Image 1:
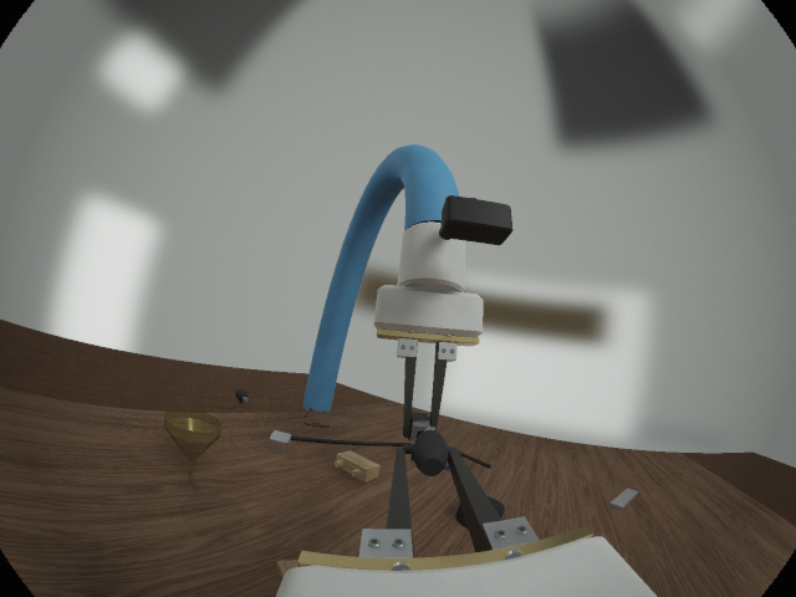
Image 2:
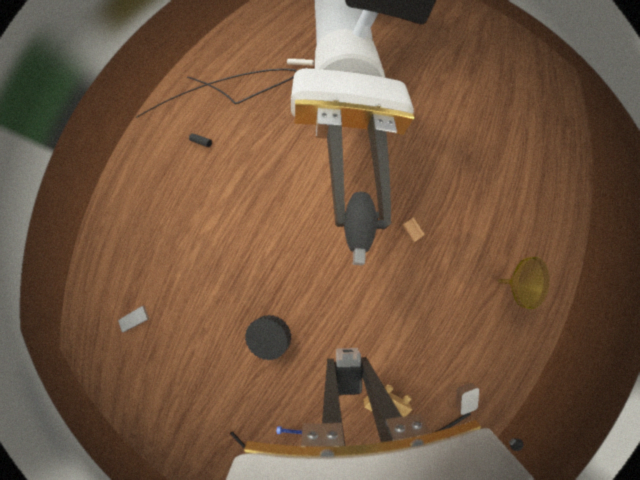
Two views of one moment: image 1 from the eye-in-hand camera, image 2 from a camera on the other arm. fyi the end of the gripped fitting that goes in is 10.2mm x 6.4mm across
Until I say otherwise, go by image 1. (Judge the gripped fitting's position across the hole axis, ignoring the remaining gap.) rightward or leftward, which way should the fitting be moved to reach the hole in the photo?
leftward

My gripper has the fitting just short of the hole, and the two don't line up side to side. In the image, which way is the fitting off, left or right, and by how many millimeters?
Right, 6.6 mm

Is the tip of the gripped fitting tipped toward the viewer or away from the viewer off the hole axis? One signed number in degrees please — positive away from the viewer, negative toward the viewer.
+1.4

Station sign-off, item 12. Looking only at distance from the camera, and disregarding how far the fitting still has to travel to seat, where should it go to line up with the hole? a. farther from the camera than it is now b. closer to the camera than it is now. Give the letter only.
a

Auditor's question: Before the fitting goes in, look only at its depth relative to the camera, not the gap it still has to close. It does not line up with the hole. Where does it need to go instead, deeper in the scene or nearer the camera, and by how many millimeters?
Deeper in the scene, 30.0 mm

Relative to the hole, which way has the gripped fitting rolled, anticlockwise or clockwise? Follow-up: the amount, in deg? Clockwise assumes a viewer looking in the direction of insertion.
Unclear from this view: probably between 25.0 deg clockwise and 5.0 deg anticlockwise. A closer look or another angle would help.

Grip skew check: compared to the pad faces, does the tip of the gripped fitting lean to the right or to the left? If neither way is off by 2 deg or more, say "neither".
right

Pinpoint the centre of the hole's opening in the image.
(420,435)

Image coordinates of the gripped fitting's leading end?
(428,433)

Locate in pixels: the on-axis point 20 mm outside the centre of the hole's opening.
(422,446)

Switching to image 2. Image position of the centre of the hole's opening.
(347,350)

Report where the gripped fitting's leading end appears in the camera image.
(358,264)

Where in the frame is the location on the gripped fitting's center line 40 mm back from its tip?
(360,202)

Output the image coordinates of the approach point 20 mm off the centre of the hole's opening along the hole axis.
(348,323)

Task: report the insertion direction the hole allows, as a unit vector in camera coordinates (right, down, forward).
[0.00, 0.97, -0.26]

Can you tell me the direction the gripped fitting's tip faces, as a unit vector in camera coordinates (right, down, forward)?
[-0.08, 0.96, -0.26]

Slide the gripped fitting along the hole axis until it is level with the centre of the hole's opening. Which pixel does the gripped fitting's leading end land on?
(359,361)

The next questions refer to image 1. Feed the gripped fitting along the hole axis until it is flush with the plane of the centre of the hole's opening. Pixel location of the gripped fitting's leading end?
(421,404)

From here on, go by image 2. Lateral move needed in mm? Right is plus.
-7.4 mm

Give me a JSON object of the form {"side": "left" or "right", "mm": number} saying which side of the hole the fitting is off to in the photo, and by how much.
{"side": "right", "mm": 7.4}
